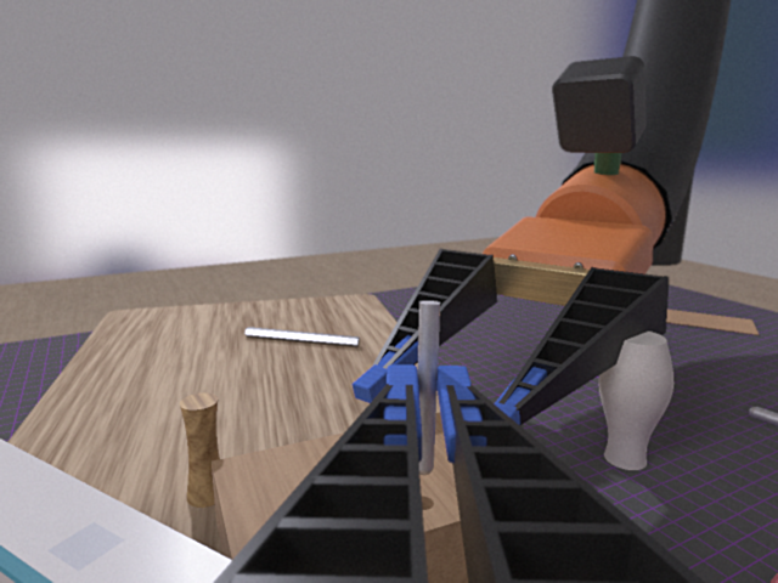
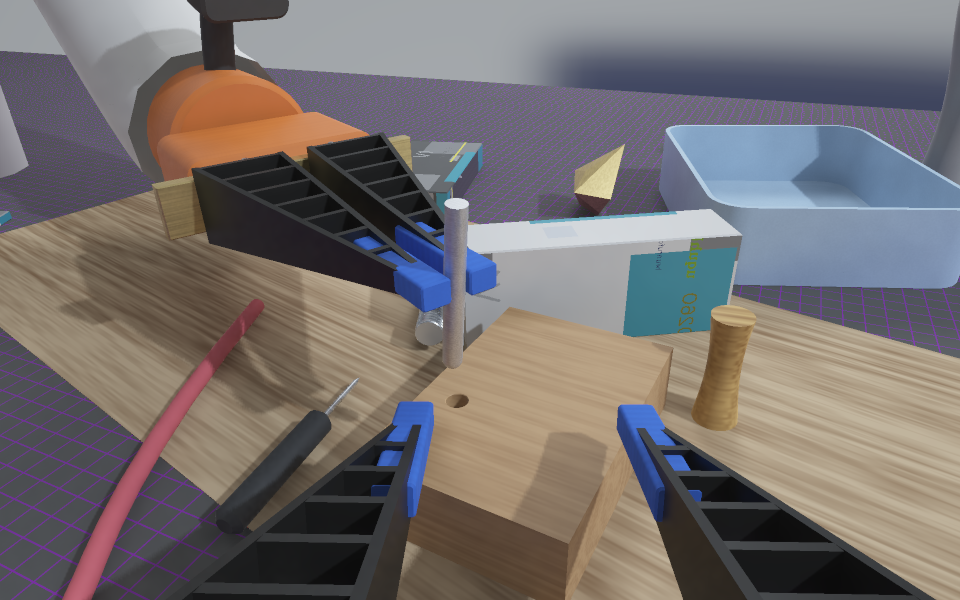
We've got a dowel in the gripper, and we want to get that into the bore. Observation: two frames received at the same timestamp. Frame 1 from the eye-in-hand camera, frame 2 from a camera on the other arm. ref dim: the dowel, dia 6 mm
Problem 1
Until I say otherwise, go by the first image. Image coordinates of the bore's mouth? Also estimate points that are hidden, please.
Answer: (423, 502)

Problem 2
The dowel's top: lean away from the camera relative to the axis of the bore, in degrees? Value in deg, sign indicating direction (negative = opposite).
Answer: +8

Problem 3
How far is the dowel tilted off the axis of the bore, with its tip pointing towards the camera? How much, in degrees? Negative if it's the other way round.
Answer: +8

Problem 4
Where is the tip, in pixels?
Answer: (423, 474)

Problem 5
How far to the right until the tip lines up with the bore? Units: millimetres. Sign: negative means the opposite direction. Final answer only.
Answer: 0.0

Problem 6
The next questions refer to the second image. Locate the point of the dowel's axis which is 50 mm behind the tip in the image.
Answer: (456, 214)

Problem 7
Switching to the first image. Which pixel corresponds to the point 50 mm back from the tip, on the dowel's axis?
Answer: (429, 313)

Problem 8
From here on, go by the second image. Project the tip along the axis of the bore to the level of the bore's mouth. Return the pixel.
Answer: (453, 397)

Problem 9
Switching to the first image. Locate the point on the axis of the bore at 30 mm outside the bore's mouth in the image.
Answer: (425, 416)

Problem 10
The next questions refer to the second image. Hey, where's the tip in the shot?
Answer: (452, 366)

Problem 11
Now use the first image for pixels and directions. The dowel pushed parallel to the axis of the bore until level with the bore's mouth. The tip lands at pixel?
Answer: (423, 506)

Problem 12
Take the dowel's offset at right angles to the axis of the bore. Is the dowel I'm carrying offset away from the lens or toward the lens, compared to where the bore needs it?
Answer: It's offset toward the lens.

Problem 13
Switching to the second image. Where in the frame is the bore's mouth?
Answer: (457, 400)

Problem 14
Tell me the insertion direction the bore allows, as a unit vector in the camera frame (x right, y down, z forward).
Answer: [0.02, 0.88, 0.48]

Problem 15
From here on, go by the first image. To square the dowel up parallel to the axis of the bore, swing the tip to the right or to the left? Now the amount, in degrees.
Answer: Right, 1°
